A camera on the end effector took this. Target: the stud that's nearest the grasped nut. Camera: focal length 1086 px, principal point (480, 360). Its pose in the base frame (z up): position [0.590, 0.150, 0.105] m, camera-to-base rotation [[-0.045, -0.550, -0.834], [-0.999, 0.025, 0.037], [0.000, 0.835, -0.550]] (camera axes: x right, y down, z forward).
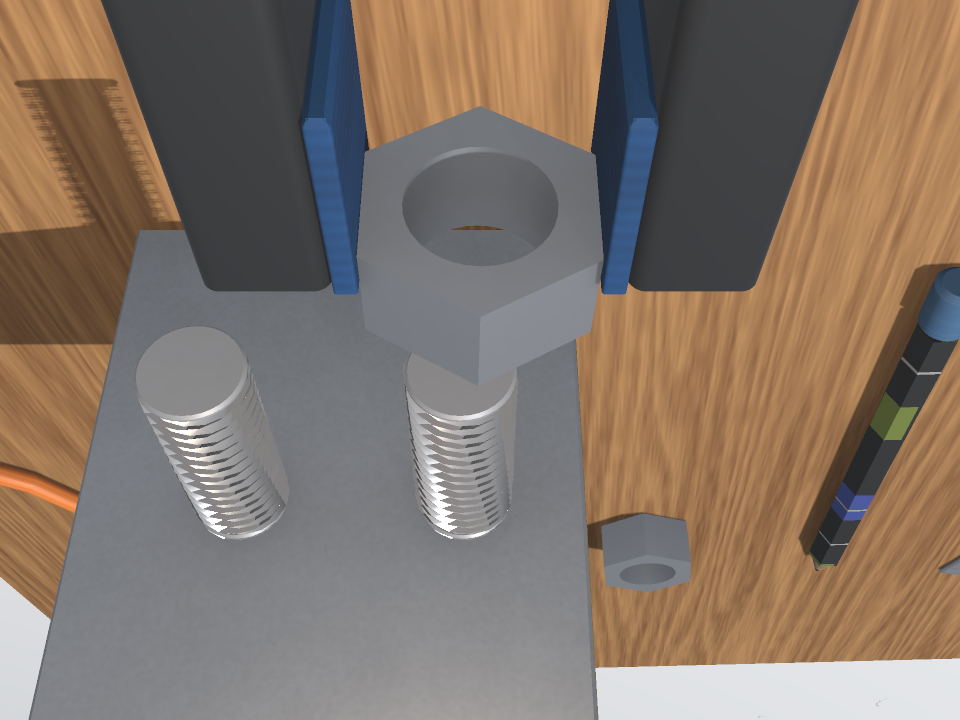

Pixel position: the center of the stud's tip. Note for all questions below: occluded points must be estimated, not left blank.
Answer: (460, 369)
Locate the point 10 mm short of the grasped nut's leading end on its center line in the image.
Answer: (480, 205)
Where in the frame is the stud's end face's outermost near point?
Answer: (460, 418)
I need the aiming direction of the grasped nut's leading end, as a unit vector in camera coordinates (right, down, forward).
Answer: [-0.02, 0.54, 0.84]
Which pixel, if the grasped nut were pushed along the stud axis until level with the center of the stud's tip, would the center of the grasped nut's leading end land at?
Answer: (478, 380)
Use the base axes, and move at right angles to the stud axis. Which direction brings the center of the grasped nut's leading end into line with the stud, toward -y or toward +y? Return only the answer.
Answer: +y
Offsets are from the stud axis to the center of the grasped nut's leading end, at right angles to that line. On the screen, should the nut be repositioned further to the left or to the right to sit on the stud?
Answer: It should be repositioned further to the left.
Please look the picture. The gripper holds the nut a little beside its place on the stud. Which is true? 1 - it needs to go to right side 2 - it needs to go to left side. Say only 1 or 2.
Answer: 2
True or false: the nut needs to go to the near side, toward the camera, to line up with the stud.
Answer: False
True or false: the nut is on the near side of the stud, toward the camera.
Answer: True
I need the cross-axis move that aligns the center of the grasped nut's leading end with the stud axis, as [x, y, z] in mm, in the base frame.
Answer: [0.1, 1.8, -1.3]
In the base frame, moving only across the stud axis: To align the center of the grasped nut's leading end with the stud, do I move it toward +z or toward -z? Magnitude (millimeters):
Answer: -z, 1 mm
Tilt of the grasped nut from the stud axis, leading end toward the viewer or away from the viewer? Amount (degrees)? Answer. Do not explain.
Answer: Away, 0.6°
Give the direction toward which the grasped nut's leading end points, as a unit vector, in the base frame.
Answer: [-1.00, 0.06, -0.01]
